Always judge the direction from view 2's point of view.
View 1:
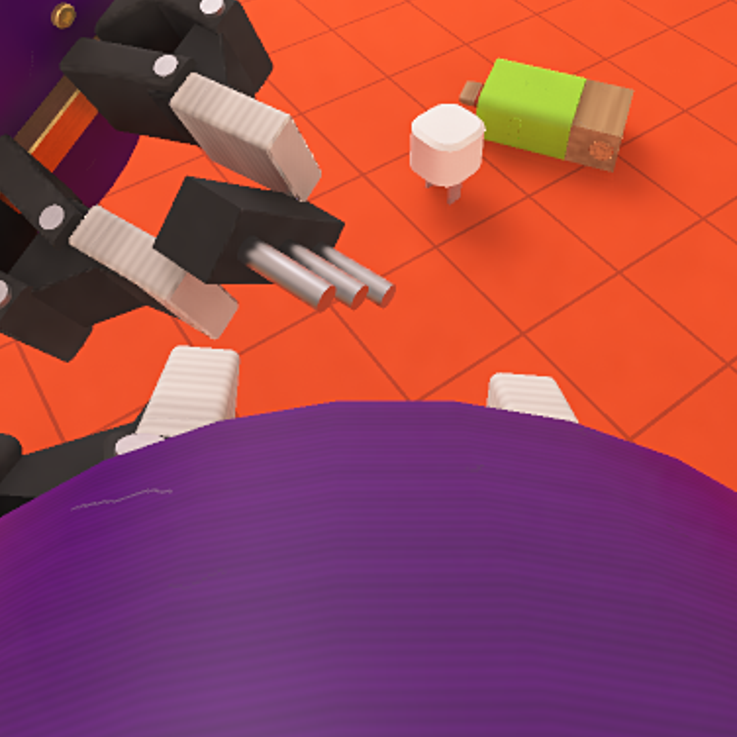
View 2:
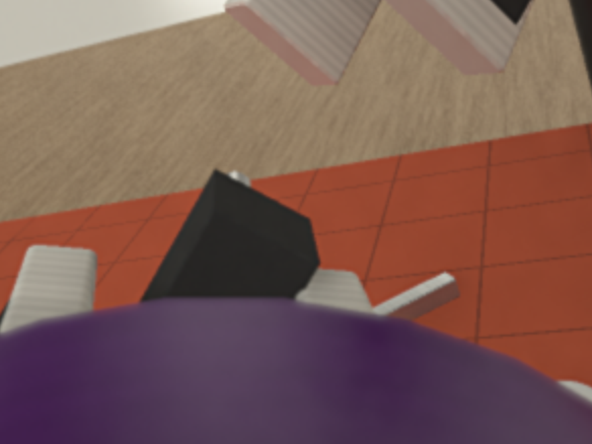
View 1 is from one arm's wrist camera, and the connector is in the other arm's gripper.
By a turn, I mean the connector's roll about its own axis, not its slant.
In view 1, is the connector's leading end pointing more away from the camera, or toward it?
toward

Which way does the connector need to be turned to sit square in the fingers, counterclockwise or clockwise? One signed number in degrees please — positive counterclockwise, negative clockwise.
+22
